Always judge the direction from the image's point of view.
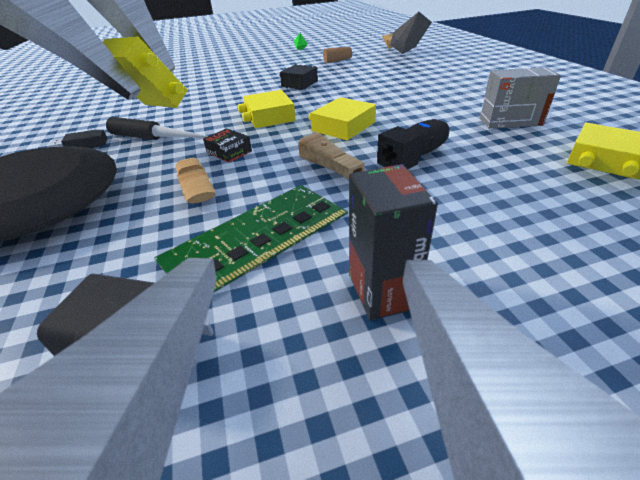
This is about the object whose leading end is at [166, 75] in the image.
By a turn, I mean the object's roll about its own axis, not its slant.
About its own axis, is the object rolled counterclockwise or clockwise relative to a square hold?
counterclockwise
